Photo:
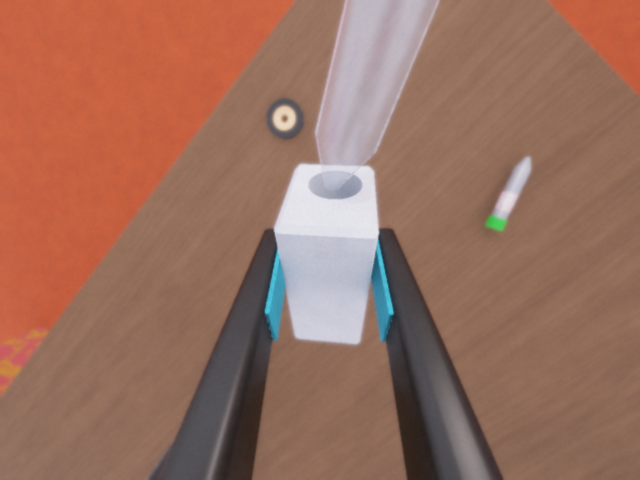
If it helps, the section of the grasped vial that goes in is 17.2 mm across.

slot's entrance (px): (335, 183)
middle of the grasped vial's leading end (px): (331, 186)
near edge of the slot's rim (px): (335, 199)
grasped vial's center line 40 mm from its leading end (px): (382, 28)
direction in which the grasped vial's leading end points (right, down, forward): [-0.23, 0.67, 0.71]
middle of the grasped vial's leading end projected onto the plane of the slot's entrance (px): (331, 190)
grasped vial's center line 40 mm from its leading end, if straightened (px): (332, 20)
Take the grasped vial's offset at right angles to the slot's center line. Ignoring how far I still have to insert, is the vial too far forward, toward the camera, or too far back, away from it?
It's too far forward.
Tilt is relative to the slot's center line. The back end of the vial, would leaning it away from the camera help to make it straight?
Yes
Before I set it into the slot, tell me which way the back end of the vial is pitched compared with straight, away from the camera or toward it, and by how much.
Toward the camera by 3°
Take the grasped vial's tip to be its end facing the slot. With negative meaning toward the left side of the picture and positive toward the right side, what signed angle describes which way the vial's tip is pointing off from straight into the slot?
-15°
